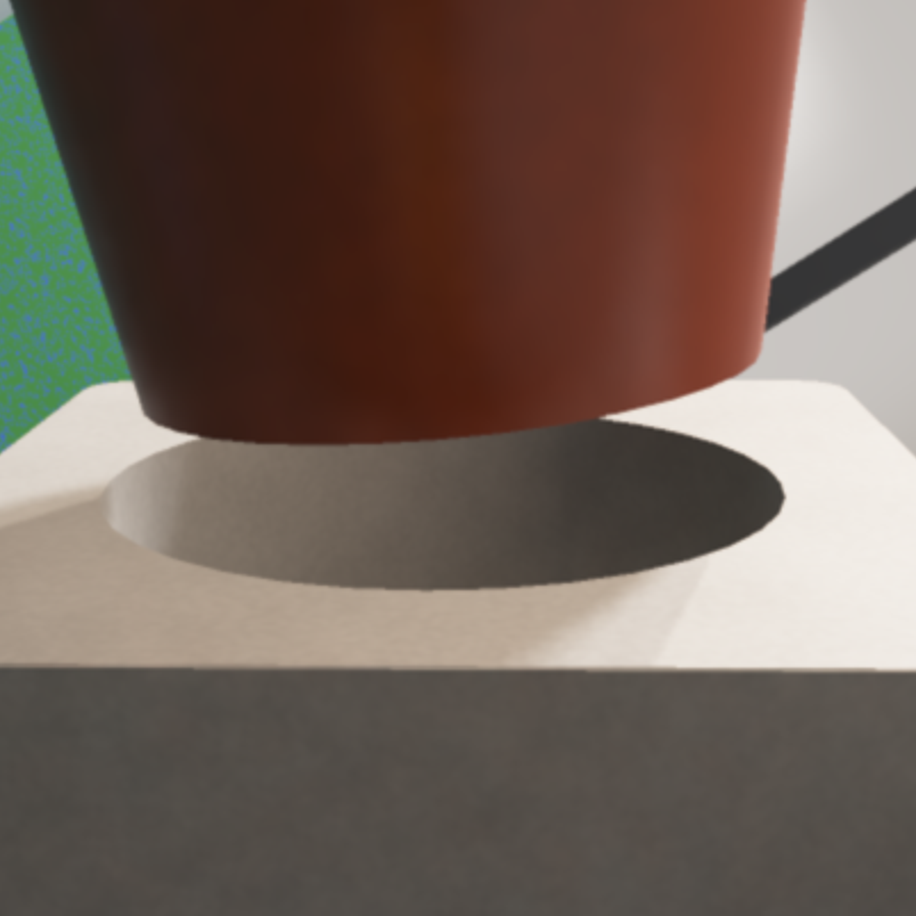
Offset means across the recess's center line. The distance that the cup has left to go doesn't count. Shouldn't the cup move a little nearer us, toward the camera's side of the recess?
No
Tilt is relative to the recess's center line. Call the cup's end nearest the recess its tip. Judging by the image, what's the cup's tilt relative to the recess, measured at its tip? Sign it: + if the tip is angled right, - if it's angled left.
5°
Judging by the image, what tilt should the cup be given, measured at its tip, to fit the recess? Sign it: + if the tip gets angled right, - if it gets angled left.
-5°
